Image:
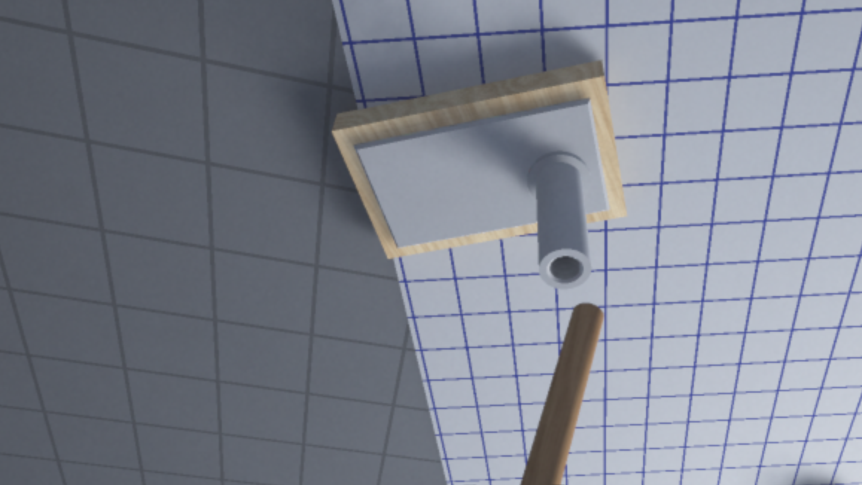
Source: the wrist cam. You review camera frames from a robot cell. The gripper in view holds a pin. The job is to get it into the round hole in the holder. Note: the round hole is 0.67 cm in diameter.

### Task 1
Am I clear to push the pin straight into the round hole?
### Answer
No. Tilt the pin's tail end 14.7° right, pivoting on its tip. Shift the pin 3.8 mm left and 10.4 mm farther from the camera. Then guide it straight in.
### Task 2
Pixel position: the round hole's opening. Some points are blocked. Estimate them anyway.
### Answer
(565, 269)
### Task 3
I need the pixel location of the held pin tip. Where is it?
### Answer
(588, 314)
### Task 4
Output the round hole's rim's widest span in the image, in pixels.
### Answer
31
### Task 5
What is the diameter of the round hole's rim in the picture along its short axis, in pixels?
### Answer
24
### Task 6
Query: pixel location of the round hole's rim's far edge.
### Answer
(566, 281)
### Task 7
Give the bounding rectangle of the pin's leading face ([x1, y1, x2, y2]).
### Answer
[572, 302, 604, 326]
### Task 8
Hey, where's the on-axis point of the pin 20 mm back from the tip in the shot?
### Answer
(565, 396)
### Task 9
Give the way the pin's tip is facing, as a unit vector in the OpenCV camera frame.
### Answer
[0.24, -0.69, 0.69]
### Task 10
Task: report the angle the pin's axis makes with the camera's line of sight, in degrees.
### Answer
44.9
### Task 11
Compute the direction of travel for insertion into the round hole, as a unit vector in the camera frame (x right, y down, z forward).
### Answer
[-0.02, -0.70, 0.71]
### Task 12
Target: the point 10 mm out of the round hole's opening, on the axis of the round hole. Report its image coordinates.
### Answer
(567, 301)
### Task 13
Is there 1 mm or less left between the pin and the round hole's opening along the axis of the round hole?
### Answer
no
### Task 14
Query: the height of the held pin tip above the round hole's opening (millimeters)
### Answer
25.0
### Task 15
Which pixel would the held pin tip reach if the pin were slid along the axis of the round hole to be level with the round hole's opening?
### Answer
(580, 229)
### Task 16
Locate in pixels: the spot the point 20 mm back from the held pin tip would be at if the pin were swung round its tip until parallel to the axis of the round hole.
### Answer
(596, 398)
